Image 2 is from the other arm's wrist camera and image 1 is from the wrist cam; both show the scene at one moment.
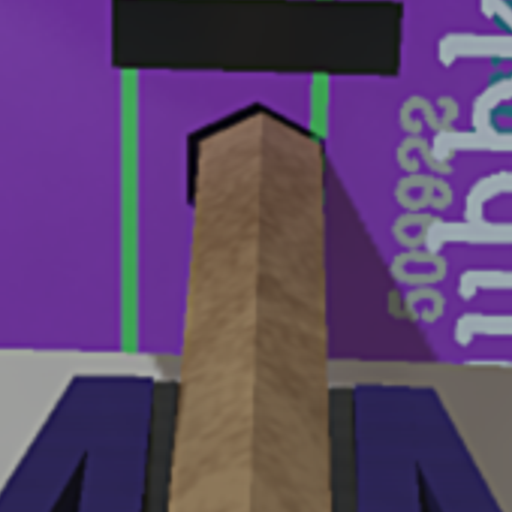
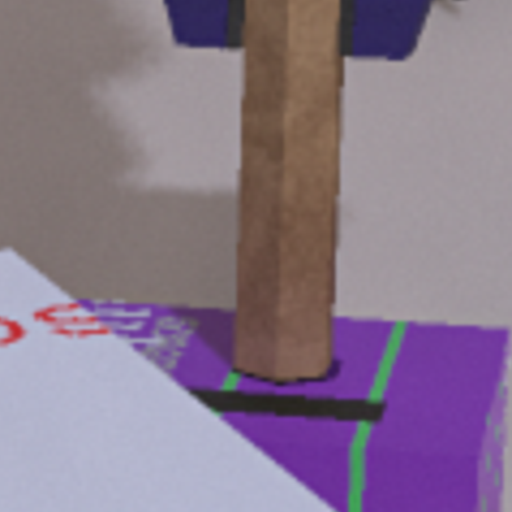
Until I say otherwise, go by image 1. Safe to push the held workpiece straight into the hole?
Yes. It's lined up and straight, so guide it straight in.
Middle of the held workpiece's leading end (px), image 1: (260, 173)
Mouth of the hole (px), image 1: (255, 171)
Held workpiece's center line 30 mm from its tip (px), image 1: (251, 447)
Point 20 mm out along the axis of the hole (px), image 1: (251, 338)
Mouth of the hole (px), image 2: (287, 366)
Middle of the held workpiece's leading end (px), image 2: (283, 363)
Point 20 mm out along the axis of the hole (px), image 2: (293, 146)
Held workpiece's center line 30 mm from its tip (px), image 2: (295, 29)
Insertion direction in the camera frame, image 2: [-0.02, 0.94, 0.33]
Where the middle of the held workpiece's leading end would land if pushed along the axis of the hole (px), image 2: (283, 365)
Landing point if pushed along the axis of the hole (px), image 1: (260, 172)
